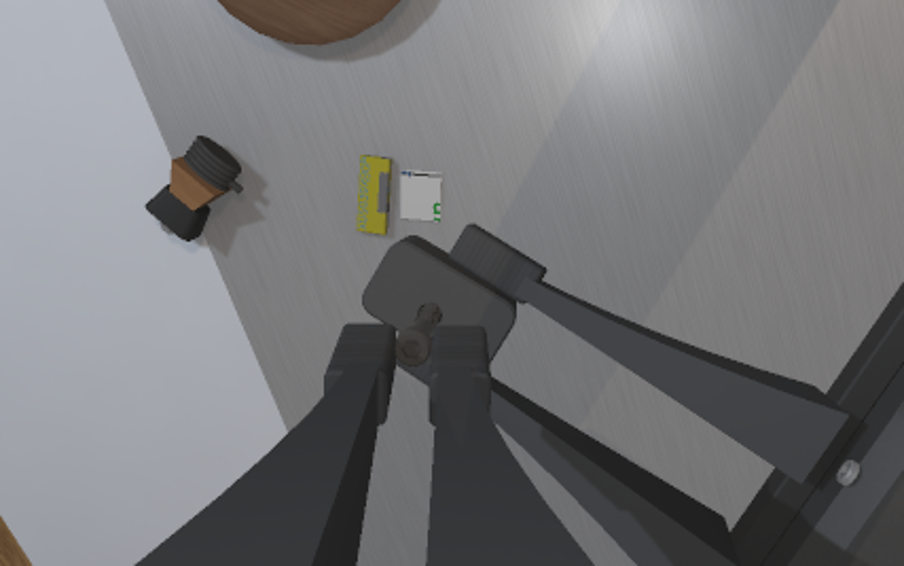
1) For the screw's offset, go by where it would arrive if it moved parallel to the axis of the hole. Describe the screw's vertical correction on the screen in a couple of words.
Move it down

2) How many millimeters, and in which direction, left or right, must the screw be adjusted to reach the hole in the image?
2.0 mm, left

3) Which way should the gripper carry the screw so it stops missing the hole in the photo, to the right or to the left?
It should carry it to the left.

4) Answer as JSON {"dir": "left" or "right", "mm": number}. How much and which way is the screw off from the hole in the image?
{"dir": "right", "mm": 2.0}

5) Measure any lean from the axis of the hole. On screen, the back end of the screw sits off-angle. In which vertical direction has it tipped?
Down

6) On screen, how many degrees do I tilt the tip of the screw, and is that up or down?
4.5°, down
